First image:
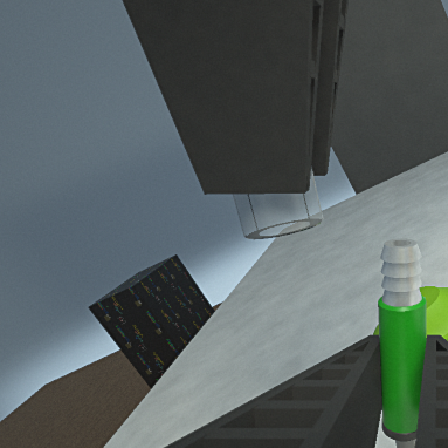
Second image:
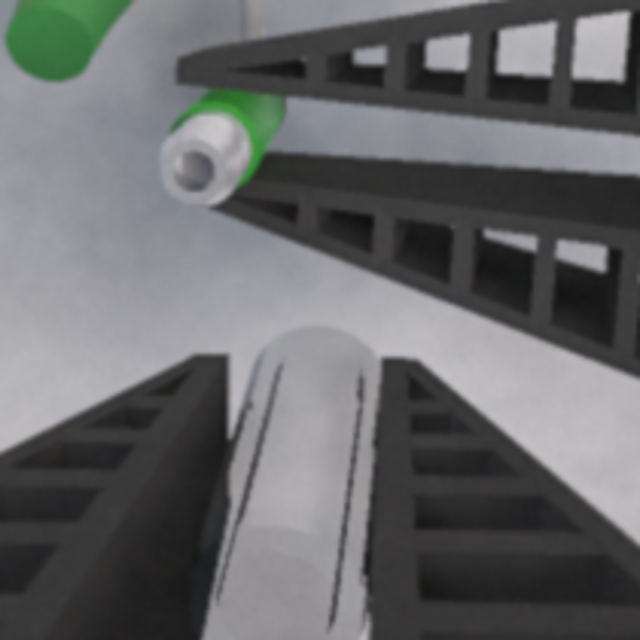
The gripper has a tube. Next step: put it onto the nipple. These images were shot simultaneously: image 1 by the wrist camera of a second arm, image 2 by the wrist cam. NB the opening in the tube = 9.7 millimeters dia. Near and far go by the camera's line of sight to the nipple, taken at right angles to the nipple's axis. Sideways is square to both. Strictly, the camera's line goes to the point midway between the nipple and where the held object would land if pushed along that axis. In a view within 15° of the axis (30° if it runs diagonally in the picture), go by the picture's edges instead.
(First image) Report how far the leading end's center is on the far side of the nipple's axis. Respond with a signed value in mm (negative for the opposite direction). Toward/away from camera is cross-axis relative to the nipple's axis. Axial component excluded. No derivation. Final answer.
-11.0

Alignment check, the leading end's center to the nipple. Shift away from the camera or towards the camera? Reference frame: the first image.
Away

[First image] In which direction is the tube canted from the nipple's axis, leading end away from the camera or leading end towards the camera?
Towards

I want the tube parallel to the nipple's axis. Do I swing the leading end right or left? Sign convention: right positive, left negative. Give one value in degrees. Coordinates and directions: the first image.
-9

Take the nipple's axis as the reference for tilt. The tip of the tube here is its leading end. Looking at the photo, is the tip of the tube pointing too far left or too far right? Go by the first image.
It's pointing too far right.
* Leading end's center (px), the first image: [284, 228]
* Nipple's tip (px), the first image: [400, 243]
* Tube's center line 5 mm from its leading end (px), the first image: [278, 202]
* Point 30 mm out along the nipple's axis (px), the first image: [397, 103]
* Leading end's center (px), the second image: [319, 386]
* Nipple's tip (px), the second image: [194, 171]
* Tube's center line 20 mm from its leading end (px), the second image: [296, 503]
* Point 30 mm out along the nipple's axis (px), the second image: [136, 244]
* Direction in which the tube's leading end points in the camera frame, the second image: [0.05, -0.29, 0.95]
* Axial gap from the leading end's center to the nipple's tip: 7.6 mm
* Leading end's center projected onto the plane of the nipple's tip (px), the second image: [323, 360]
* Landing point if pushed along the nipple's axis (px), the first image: [288, 266]

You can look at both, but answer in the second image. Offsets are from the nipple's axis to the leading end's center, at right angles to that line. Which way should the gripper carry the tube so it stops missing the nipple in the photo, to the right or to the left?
It should carry it to the left.

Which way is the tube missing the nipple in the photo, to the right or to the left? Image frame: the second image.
It's missing it to the right.
